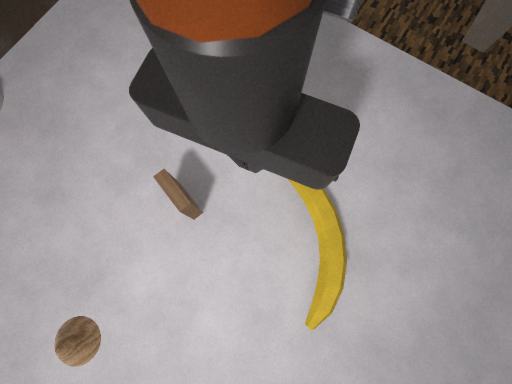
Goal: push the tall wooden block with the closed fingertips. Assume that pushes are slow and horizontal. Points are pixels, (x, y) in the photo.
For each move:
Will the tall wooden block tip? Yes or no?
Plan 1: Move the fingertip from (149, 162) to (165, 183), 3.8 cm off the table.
No
